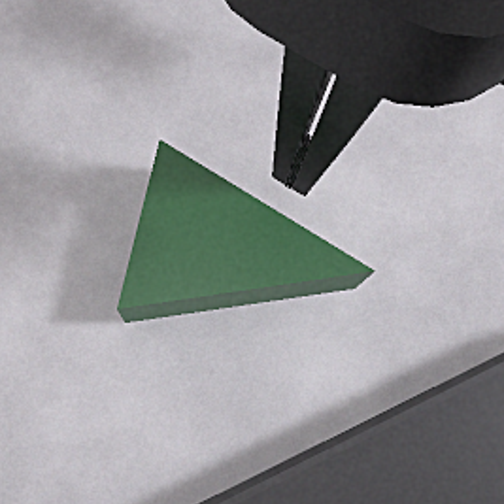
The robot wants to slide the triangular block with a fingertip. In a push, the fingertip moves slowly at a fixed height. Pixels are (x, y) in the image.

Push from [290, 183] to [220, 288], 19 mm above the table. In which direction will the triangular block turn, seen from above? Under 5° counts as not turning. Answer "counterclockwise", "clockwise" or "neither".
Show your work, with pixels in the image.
In the image, it goes mostly down.
The center of mass is at [215, 248].
The push's line passes right of the center of mass.
Pushing down, right of the center of mass, turns it clockwise.
Answer: clockwise
